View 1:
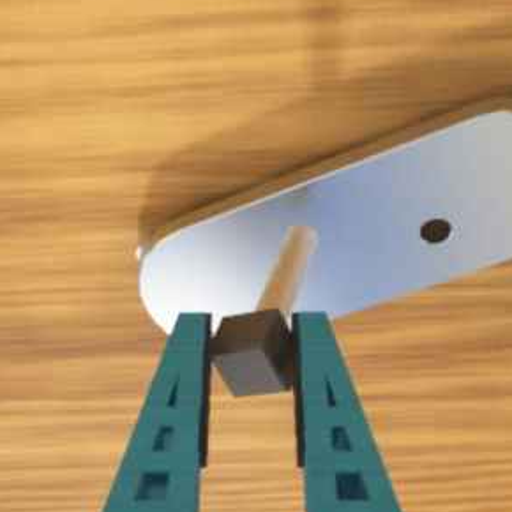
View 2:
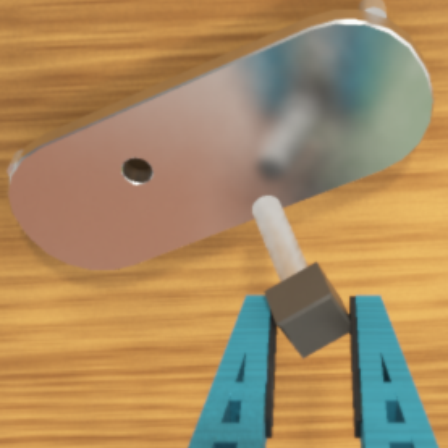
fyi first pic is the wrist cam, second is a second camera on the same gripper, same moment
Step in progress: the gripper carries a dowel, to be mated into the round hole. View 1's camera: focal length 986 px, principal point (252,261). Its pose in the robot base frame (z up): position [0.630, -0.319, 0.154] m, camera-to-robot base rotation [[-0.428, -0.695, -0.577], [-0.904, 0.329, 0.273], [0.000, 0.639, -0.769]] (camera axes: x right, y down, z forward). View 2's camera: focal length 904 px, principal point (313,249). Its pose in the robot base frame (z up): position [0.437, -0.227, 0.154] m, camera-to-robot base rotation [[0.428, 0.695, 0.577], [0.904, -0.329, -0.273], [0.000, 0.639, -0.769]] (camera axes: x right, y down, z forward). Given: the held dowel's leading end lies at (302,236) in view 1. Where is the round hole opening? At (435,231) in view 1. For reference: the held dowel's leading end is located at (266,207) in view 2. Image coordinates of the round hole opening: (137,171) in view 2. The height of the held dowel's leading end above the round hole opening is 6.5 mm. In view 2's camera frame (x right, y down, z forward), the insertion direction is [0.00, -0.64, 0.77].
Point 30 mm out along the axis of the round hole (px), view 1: (462,345)
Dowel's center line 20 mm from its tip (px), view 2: (293,272)
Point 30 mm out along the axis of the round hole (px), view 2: (110,273)
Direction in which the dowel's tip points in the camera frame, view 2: [-0.28, -0.60, 0.75]
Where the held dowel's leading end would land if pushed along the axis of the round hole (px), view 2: (267,187)
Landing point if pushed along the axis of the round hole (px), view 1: (301,214)
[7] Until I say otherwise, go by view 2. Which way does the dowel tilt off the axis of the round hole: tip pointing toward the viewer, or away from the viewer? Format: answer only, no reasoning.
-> Away
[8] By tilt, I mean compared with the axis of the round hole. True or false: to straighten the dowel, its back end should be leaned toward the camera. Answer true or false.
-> false
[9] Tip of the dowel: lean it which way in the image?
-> Right
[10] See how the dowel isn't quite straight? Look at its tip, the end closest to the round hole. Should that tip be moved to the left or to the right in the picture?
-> Right
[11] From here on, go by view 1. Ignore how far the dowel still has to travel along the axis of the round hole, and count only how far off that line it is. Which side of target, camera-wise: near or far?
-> Near.
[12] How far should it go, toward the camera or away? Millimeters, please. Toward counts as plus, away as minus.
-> -8.7 mm
